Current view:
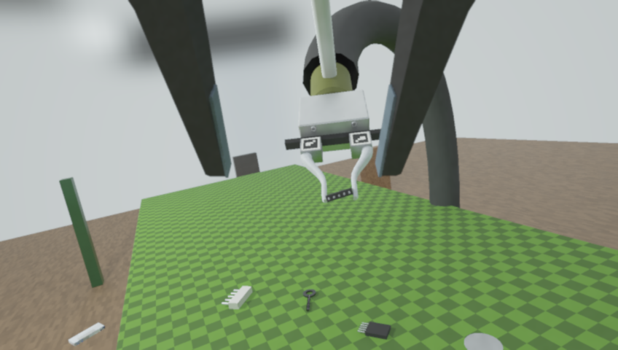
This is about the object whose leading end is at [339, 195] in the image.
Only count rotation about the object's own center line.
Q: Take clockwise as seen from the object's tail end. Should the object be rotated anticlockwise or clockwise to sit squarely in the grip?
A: Anticlockwise
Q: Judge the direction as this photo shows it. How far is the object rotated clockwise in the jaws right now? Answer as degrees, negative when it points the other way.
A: -12
